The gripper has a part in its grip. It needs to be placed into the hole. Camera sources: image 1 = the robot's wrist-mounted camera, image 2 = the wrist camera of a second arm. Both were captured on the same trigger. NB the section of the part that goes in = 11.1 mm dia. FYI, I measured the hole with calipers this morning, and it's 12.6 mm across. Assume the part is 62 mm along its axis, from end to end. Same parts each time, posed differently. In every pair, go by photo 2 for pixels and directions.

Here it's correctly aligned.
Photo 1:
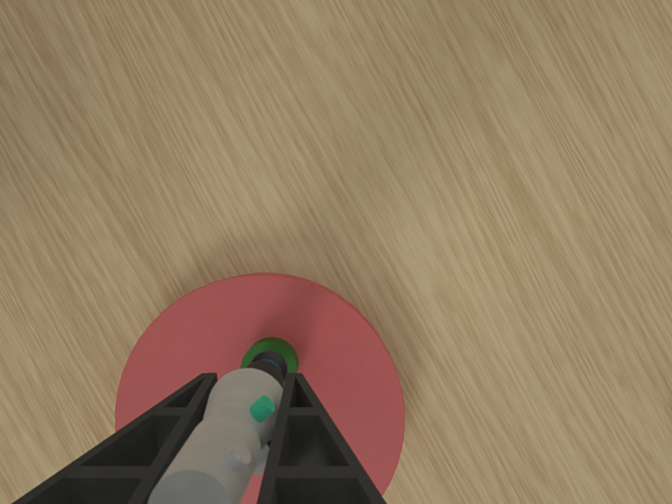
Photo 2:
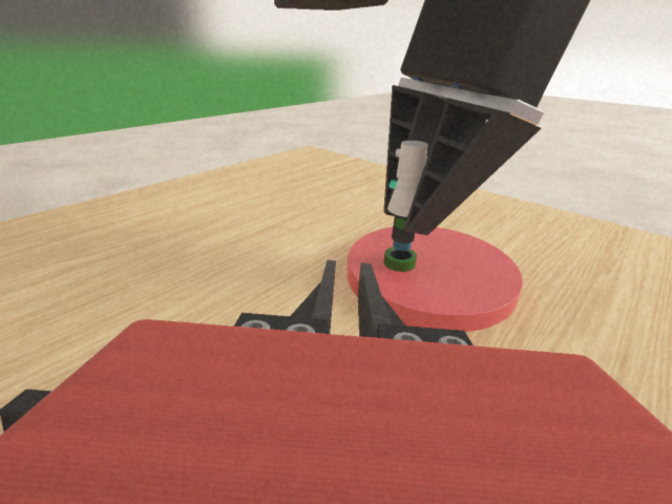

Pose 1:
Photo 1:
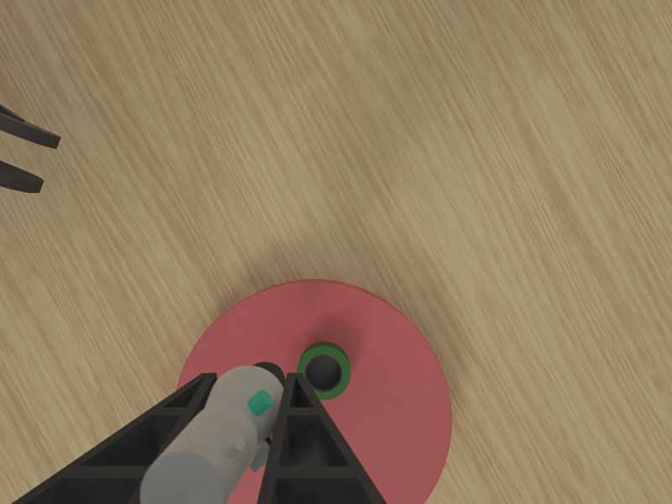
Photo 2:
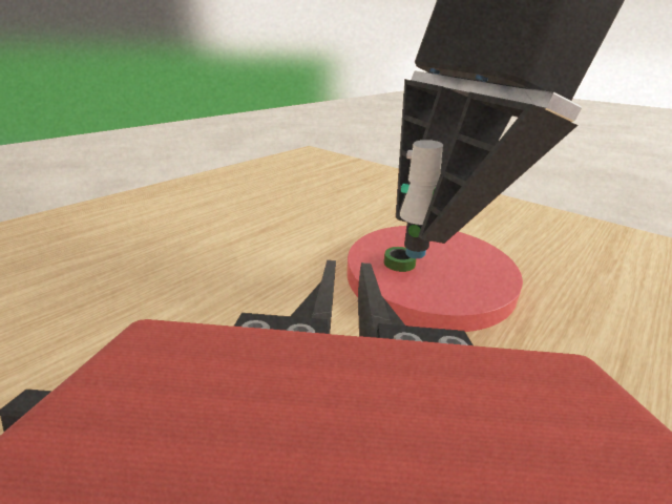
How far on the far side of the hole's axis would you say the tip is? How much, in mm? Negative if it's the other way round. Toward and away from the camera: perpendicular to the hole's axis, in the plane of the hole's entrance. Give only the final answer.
-16.0
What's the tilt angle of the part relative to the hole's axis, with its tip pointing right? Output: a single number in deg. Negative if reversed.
2
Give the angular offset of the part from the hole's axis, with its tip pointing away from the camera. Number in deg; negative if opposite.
4
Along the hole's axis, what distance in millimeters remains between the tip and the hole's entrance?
10.4 mm

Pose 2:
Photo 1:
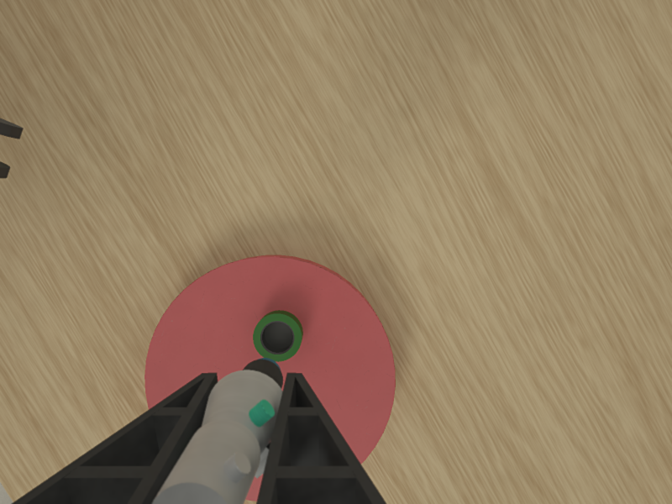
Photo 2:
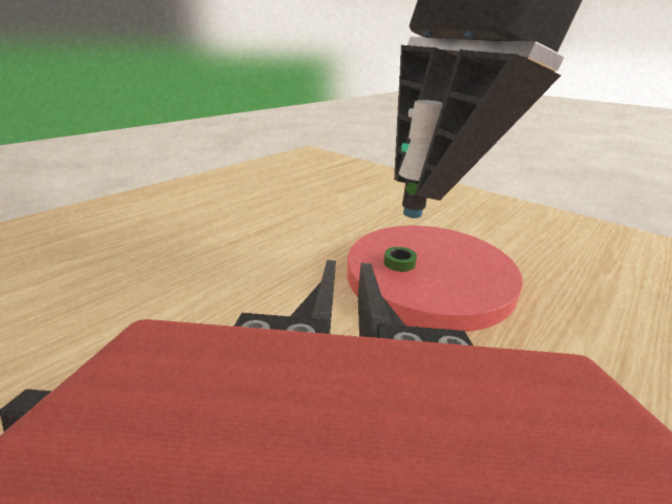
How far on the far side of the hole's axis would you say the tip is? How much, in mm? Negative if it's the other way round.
2.3
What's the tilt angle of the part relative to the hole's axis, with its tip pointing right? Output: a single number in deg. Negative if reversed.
0
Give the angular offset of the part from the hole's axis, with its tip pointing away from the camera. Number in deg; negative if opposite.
0
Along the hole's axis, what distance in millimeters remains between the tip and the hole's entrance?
25.9 mm

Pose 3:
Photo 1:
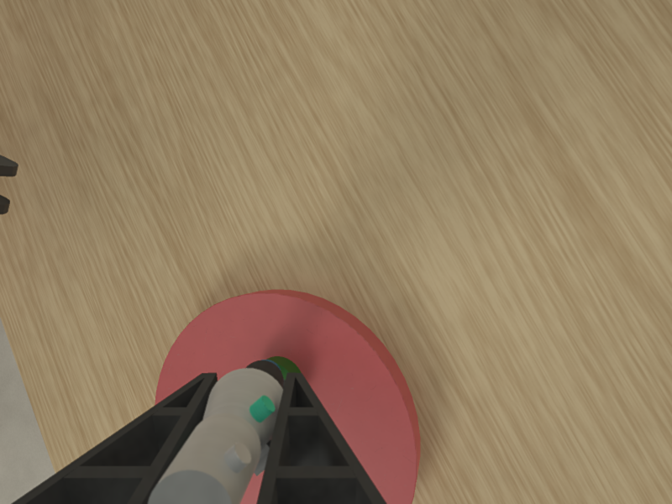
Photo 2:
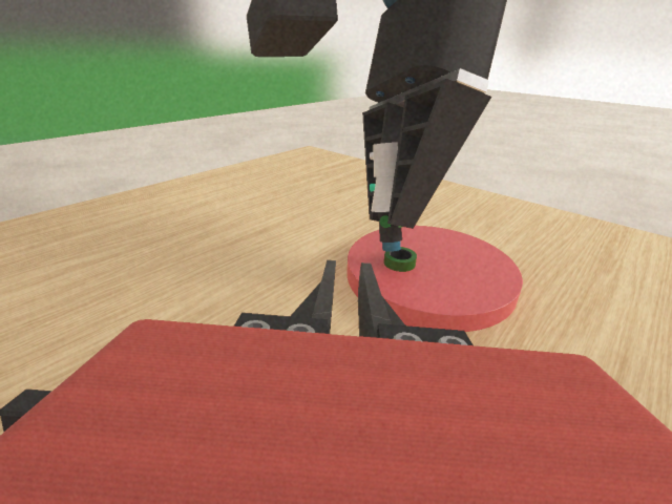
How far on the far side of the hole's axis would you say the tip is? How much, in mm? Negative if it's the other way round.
-3.2
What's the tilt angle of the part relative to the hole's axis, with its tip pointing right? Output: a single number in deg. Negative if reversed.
10
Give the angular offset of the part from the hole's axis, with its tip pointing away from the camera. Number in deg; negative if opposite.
-16
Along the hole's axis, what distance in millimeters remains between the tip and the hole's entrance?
4.2 mm
